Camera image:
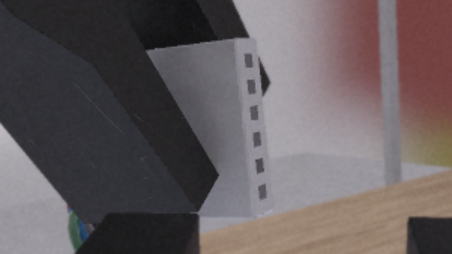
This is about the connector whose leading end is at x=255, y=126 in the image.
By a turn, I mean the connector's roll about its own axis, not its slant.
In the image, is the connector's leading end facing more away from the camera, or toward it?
Toward

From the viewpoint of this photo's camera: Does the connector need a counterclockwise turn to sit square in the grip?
Yes
